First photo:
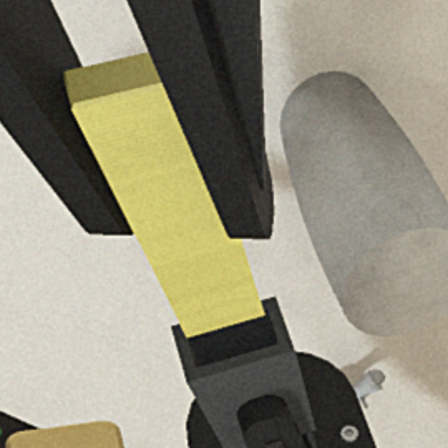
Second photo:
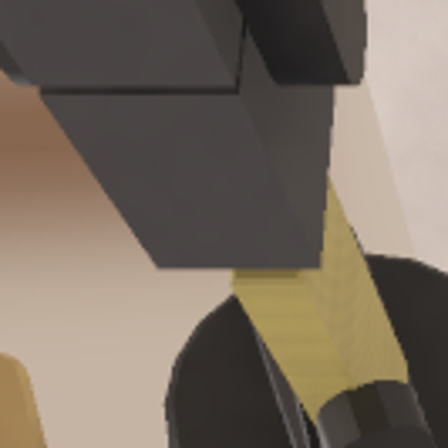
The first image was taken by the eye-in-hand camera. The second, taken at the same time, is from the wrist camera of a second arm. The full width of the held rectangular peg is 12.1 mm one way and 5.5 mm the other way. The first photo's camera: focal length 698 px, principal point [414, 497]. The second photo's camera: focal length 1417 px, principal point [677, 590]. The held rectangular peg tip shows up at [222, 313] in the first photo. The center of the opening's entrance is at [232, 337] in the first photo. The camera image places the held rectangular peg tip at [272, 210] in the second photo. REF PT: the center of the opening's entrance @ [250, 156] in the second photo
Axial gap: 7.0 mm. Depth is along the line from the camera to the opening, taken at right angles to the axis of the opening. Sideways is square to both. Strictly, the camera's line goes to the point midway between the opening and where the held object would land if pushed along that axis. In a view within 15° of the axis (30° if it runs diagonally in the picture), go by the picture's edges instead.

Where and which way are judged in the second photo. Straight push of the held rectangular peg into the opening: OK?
Yes. It's lined up and straight, so push it straight in.
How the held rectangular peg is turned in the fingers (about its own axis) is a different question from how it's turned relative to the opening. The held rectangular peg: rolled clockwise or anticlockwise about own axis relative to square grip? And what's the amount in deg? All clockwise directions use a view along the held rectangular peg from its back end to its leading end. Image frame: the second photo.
21° anticlockwise
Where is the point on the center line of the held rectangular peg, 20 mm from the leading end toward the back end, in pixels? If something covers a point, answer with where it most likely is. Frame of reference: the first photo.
[183, 216]
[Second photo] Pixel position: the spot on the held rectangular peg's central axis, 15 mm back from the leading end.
[320, 307]
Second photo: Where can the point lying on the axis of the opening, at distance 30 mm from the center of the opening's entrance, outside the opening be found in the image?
[345, 349]
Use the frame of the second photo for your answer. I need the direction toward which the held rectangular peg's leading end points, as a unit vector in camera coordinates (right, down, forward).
[0.00, -0.29, -0.96]
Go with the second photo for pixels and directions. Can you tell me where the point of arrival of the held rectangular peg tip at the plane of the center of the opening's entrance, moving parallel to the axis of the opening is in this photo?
[245, 156]
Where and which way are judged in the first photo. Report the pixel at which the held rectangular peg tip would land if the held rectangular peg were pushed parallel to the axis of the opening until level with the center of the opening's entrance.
[232, 339]
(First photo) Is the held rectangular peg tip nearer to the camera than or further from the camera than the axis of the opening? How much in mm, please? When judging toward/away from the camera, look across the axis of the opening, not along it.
0.4 mm nearer
